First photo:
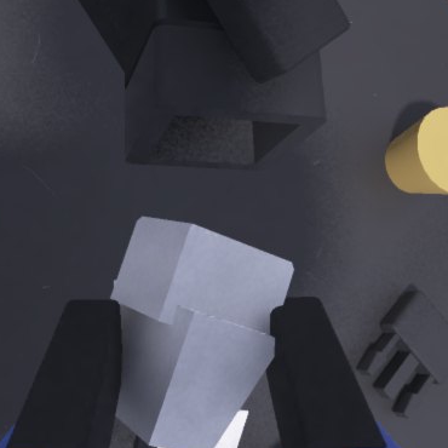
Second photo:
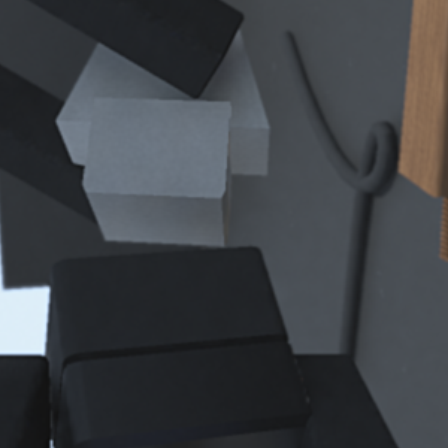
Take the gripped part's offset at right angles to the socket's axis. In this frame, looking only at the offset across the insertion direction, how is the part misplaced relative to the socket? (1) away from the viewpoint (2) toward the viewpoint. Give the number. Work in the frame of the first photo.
1
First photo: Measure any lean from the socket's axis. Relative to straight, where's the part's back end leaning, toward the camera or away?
It's leaning away from the camera.
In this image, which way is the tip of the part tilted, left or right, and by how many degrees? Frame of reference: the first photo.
Right, 20.8 degrees
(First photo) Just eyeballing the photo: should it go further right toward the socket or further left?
It should go further right.
